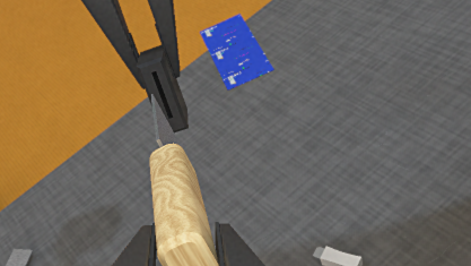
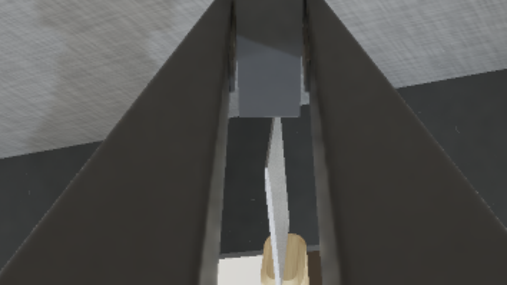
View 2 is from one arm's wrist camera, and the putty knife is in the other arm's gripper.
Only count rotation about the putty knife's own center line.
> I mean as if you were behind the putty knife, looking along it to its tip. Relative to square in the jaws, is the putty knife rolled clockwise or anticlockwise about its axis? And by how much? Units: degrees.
Anticlockwise, 25°

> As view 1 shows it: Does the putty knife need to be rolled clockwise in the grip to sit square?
Yes

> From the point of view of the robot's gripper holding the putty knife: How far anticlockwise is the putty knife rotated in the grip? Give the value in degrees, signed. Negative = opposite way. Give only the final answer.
25

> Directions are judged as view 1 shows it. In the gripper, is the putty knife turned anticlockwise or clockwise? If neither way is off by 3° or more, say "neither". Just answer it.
Anticlockwise
